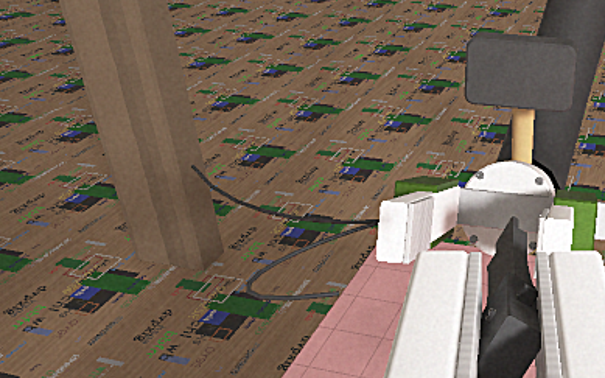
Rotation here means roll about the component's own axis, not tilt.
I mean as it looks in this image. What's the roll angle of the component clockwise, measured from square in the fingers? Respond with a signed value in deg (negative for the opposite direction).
31
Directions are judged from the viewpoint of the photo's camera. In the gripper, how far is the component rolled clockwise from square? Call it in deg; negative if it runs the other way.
31
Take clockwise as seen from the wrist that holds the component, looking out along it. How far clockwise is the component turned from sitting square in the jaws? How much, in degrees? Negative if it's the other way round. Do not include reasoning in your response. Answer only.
31
